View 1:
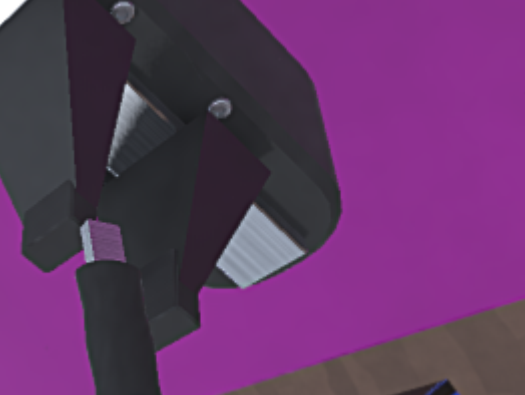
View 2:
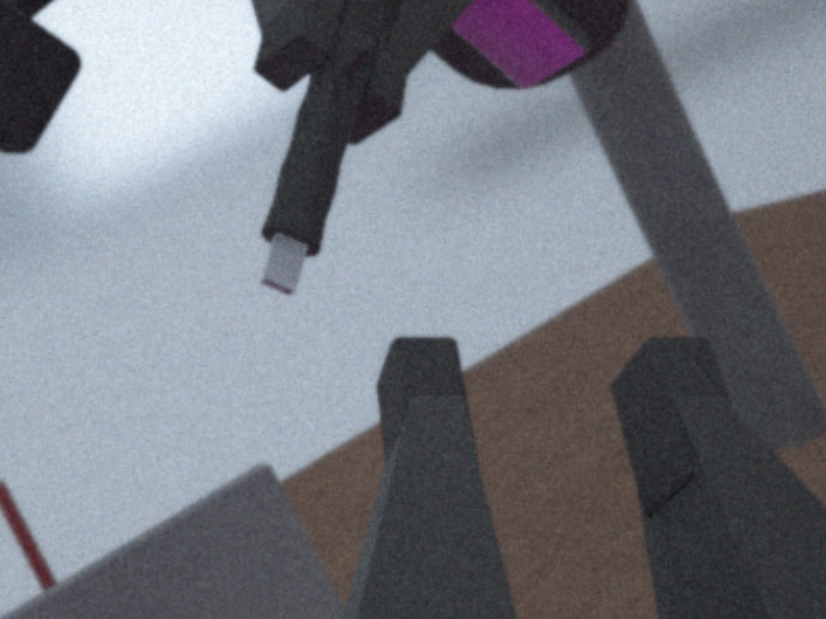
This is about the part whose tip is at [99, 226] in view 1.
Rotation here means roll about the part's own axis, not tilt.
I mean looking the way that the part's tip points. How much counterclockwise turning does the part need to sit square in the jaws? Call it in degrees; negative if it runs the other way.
17
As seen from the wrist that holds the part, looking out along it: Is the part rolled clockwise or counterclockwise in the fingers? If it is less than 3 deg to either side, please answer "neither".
clockwise
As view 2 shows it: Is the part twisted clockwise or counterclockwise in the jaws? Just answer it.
counterclockwise
